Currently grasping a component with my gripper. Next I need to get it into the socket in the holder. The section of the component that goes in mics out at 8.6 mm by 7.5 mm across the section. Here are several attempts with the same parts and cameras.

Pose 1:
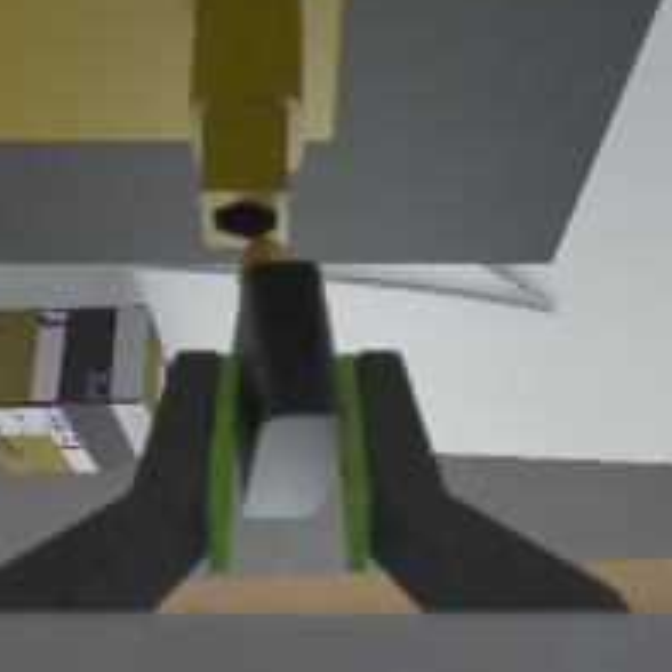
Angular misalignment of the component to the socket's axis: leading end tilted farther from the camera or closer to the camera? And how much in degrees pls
8 degrees farther
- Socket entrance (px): [245, 220]
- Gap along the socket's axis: 0.0021 m

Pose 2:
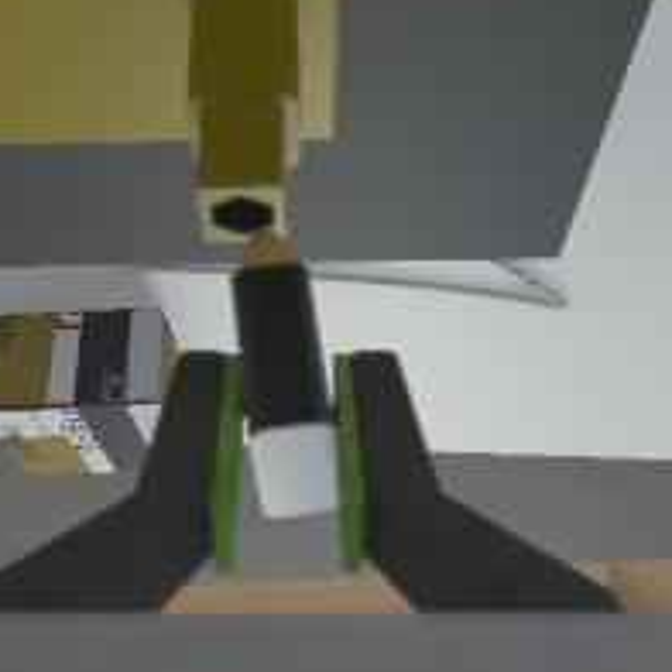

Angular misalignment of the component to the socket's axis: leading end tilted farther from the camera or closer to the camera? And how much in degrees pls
5 degrees farther
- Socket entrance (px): [242, 215]
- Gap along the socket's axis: 0.0039 m

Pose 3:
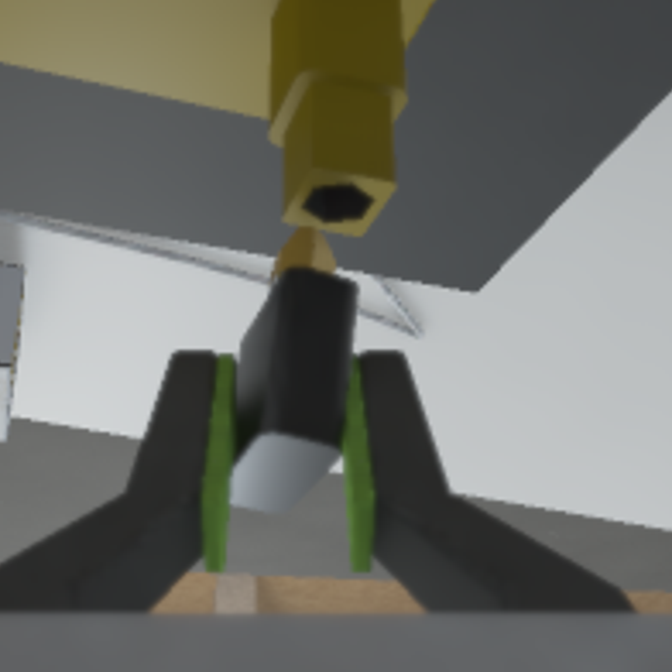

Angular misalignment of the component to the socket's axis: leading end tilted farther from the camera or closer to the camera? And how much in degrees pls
2 degrees farther
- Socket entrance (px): [338, 203]
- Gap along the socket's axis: 0.0015 m

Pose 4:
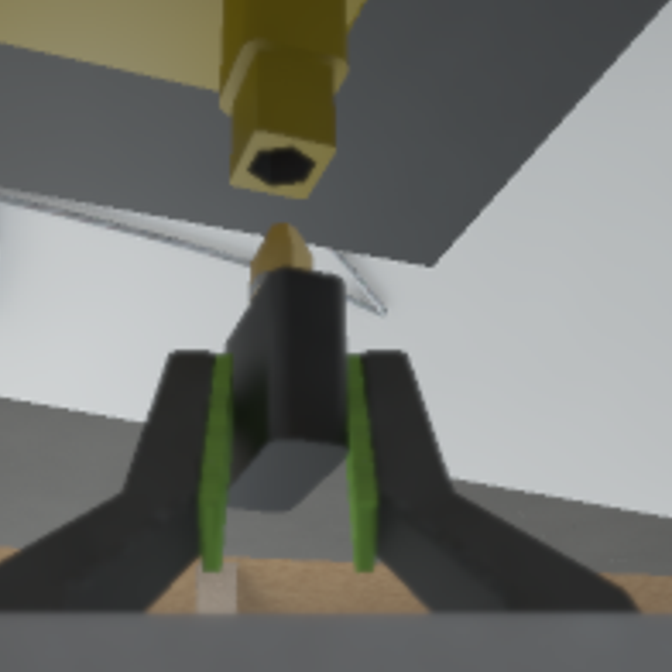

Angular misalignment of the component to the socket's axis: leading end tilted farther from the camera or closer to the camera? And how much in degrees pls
0 degrees
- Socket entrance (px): [281, 166]
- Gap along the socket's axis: 0.0104 m

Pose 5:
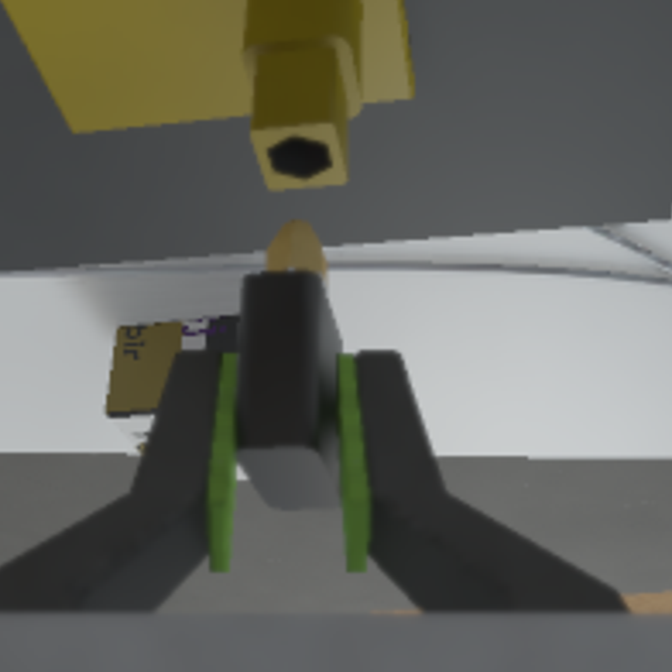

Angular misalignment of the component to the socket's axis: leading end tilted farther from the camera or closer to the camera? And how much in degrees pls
5 degrees closer
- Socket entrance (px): [299, 158]
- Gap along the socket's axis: 0.0122 m

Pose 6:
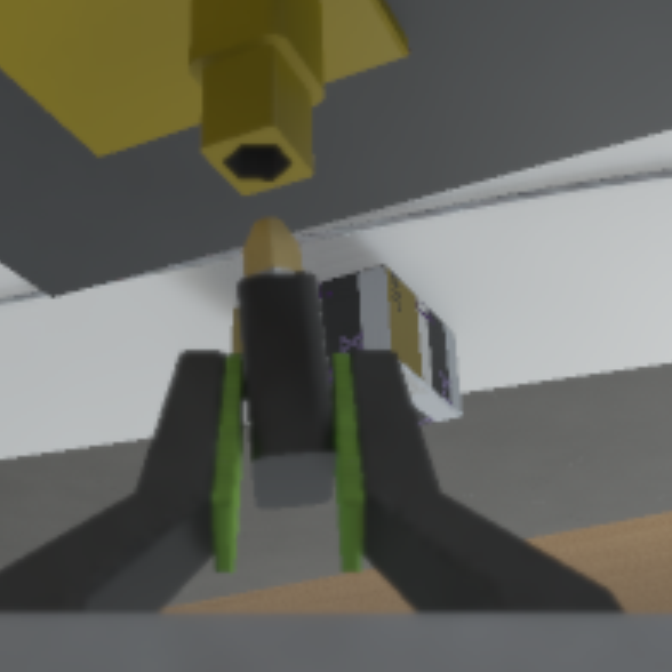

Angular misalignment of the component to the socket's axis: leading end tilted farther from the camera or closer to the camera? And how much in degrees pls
3 degrees closer
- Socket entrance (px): [257, 162]
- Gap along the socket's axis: 0.0119 m

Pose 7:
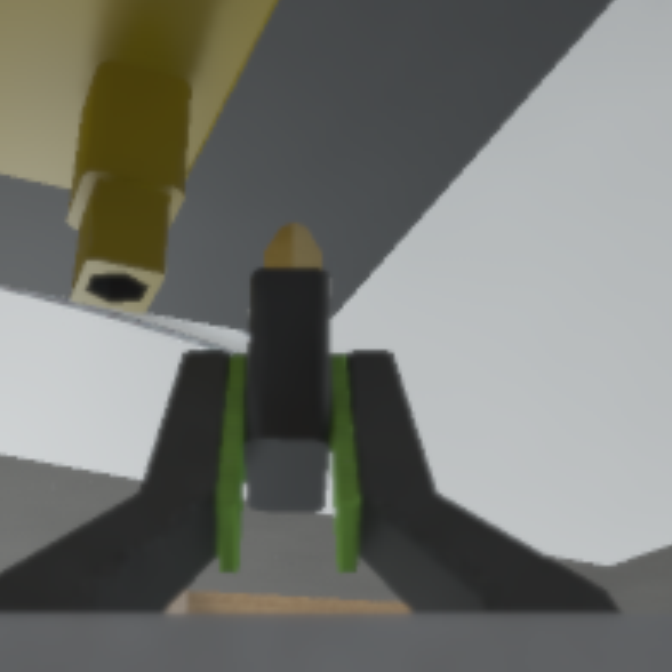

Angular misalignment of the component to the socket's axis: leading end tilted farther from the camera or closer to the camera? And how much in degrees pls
0 degrees
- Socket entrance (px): [116, 288]
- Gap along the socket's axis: 0.0013 m
